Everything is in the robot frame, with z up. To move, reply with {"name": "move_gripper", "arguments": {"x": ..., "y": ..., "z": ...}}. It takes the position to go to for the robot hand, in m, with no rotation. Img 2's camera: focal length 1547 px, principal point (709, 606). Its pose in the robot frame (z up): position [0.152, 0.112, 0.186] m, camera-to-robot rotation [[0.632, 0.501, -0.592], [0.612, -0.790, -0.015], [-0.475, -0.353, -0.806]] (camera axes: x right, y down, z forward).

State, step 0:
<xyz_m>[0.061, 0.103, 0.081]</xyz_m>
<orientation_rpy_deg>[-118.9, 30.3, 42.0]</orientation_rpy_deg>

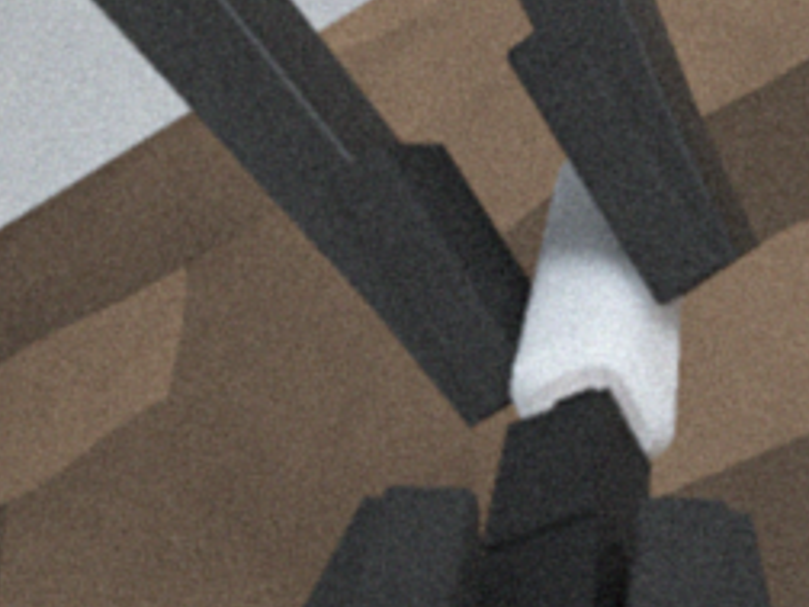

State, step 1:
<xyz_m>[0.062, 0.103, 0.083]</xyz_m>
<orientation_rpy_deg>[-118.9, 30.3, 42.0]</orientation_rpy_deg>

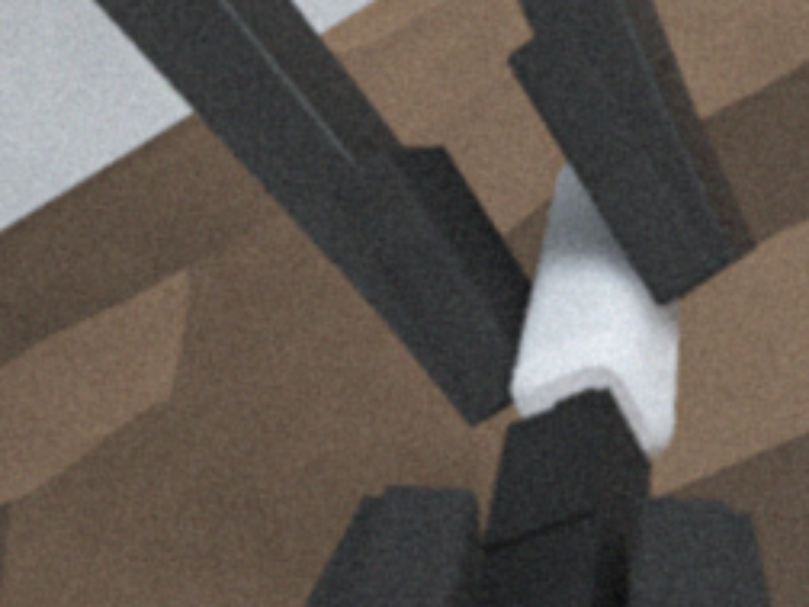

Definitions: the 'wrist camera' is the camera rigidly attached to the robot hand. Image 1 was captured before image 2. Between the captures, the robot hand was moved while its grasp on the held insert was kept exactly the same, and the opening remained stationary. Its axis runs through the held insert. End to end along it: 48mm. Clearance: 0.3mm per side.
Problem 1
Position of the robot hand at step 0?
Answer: [0.061, 0.103, 0.081]

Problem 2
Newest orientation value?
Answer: [-118.9, 30.3, 42.0]

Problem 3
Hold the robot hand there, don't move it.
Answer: {"name": "move_gripper", "arguments": {"x": 0.062, "y": 0.103, "z": 0.083}}
